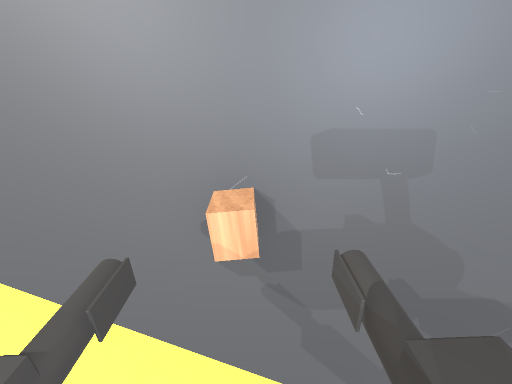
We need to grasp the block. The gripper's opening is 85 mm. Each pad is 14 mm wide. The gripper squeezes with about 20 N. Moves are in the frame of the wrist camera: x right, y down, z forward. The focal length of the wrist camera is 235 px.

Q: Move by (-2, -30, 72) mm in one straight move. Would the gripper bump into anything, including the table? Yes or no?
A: Yes

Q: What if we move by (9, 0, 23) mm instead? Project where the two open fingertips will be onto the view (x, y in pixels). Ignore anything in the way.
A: (172, 256) and (335, 250)

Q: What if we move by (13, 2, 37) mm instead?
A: (188, 252) and (334, 247)

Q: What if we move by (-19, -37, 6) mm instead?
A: (97, 183) and (285, 177)

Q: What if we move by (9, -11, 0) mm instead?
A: (155, 245) and (354, 238)

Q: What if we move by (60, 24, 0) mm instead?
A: (274, 327) and (473, 319)

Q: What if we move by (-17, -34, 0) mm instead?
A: (93, 190) and (293, 183)

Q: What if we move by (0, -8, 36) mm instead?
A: (165, 236) and (312, 230)

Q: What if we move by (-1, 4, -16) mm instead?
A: (106, 296) and (344, 287)
